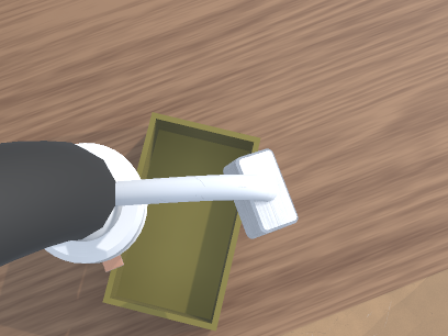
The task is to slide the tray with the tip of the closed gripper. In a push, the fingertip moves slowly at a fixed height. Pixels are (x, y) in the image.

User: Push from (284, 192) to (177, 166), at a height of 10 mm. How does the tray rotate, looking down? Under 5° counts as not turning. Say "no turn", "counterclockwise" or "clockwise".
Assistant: counterclockwise
